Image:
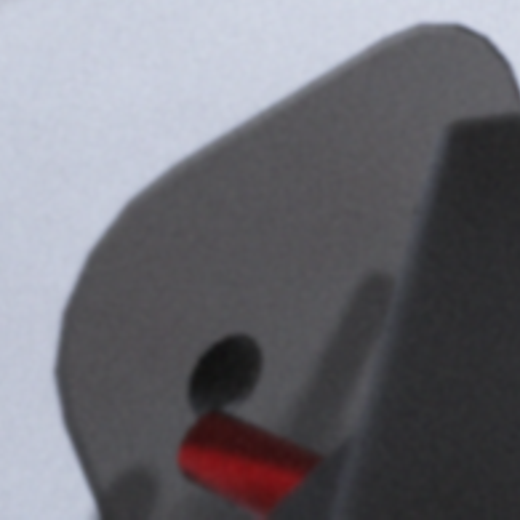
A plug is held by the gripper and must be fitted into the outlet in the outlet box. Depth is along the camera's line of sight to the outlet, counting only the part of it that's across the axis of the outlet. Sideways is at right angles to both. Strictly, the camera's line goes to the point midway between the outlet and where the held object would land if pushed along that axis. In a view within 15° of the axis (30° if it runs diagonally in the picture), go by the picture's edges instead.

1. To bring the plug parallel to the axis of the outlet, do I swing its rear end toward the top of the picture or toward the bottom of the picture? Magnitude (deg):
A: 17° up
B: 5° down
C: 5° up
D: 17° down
B
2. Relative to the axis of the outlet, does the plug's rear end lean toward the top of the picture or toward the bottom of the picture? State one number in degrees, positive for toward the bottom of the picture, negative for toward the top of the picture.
-5
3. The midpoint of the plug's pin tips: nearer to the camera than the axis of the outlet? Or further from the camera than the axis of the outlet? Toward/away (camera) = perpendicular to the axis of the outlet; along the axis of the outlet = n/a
Nearer
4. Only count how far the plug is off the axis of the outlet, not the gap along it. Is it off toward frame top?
No
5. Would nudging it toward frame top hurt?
No
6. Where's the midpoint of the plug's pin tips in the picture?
(322, 346)
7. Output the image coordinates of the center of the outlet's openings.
(340, 291)
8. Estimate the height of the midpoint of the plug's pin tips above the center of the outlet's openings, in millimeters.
3.3
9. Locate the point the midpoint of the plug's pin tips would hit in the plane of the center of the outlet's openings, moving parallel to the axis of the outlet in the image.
(291, 329)
